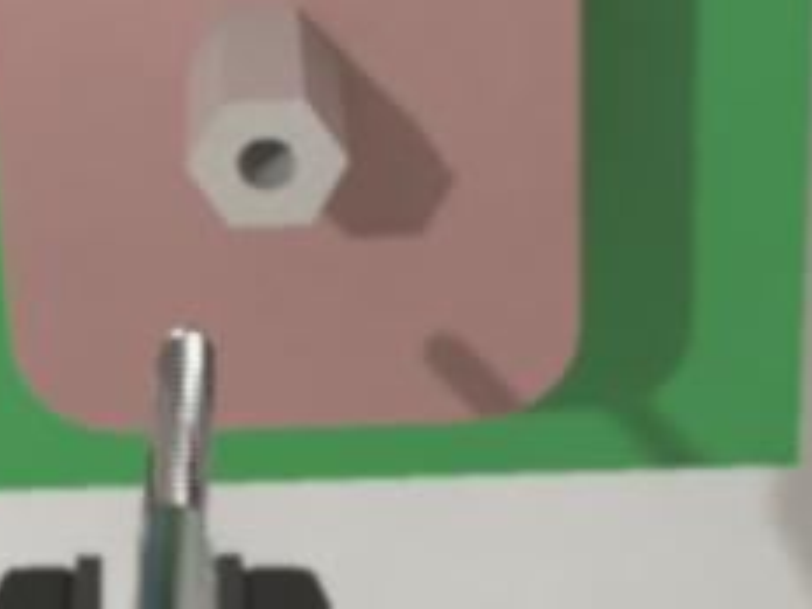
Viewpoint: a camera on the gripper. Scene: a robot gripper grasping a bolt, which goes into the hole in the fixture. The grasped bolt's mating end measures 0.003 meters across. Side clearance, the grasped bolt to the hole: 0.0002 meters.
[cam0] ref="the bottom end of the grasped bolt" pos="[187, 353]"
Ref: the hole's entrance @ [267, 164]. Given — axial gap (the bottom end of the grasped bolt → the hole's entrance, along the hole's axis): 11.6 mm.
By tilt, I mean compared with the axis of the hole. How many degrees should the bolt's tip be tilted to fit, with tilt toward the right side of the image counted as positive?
-2°
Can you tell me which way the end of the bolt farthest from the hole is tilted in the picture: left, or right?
Left
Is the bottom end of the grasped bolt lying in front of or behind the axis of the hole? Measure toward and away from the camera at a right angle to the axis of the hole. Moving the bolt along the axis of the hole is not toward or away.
Behind
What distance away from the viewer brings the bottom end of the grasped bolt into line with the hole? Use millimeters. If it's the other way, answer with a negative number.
-3.0
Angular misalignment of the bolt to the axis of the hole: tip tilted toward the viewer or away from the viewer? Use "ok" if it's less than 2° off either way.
ok
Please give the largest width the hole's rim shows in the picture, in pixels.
61 px
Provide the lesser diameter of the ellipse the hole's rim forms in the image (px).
53 px
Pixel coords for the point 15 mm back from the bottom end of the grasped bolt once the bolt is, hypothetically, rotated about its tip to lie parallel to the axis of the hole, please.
[181, 599]
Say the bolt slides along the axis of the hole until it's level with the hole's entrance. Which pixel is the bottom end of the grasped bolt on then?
[190, 211]
